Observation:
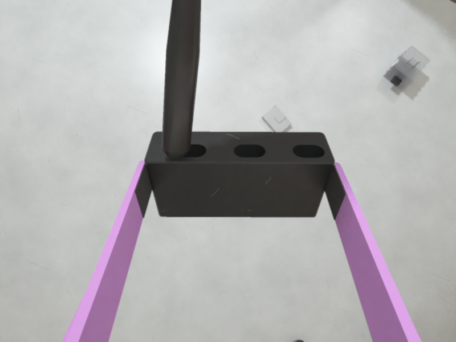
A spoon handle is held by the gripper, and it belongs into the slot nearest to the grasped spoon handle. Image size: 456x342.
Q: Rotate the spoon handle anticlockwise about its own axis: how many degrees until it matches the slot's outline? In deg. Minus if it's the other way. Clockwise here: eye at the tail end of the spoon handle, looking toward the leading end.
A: -19
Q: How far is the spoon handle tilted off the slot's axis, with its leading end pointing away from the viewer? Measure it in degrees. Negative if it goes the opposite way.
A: -11
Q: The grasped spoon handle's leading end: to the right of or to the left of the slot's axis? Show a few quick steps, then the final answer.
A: Leading end at (175, 155), slot at (190, 150)
Gap along the axis ≈ 1.2 mm
Pushed straight in, it lands at (175, 157)
Its miss has a component of 15.4 px to the left
Scale that way ≈ 1.98 px/mm
Offset = 15.4 / 1.98 = 7.8 mm
Answer: Left
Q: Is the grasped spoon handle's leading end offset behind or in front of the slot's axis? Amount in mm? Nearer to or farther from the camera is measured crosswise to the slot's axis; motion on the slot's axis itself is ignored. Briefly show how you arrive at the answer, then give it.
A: Leading end at (175, 155), slot at (190, 150)
Gap along the axis ≈ 1.2 mm
Pushed straight in, it lands at (175, 157)
Its miss has a component of 4.6 px toward the viewer
Scale that way ≈ 1.26 px/mm
Offset = 4.6 / 1.26 = 3.7 mm
Answer: 3.7 mm in front
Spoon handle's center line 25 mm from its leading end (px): (179, 107)
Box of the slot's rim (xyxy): [174, 144, 206, 157]
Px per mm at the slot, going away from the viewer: 1.2
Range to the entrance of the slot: 15.1 cm
